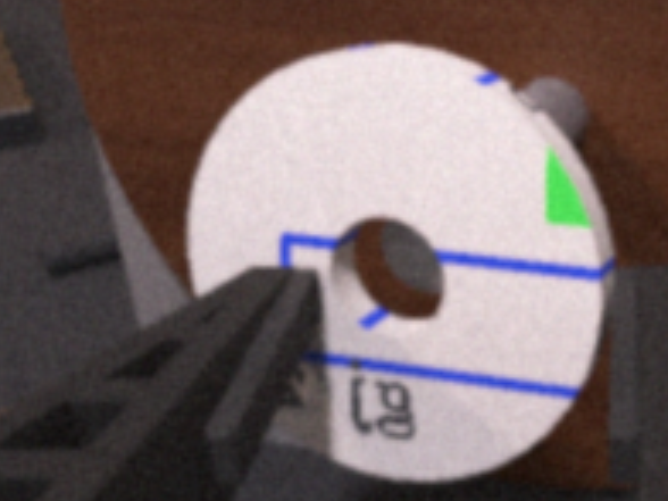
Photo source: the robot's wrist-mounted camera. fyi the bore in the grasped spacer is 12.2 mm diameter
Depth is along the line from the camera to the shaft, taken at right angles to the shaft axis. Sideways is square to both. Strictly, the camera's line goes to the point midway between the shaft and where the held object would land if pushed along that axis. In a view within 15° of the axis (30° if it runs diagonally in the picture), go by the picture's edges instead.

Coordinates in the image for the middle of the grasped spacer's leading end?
(408, 263)
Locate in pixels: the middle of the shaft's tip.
(425, 250)
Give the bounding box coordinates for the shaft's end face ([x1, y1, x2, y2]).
[381, 206, 470, 293]
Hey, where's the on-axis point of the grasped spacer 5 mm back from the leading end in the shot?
(386, 277)
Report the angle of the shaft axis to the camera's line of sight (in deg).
35°
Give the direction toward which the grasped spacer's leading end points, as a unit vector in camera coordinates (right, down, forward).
[0.25, -0.32, 0.92]
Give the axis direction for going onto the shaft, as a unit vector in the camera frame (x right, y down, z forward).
[0.25, -0.48, 0.84]
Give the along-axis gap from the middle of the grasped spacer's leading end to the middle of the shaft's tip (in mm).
3.9 mm
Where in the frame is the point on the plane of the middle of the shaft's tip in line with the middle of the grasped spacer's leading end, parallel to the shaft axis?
(423, 247)
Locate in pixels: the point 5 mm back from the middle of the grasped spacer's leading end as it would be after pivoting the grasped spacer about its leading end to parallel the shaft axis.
(387, 285)
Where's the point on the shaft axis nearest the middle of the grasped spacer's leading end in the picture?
(410, 266)
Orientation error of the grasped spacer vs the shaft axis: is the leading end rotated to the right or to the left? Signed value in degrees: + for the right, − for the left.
7
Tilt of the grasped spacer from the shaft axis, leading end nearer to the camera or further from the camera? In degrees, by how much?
further, 7°
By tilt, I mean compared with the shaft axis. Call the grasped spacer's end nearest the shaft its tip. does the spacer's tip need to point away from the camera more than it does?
no
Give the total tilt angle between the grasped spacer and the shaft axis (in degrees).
10°
